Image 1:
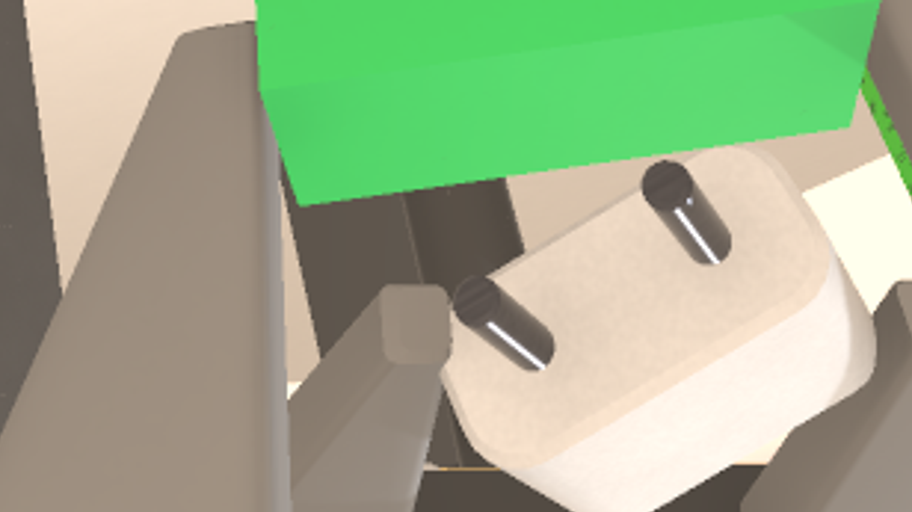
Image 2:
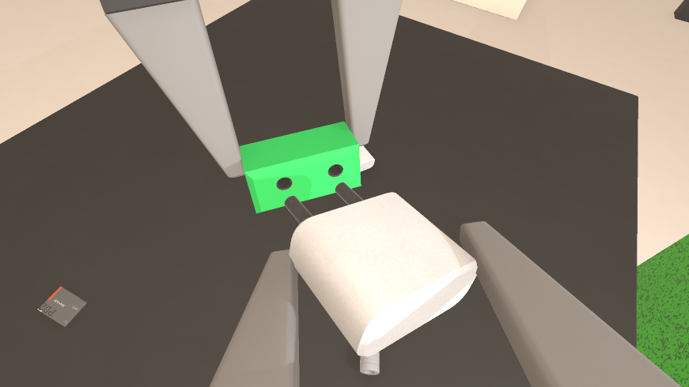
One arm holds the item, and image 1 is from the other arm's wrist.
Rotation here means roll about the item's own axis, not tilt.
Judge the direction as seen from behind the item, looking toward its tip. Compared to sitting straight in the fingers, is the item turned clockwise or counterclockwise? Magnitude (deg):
20 degrees clockwise
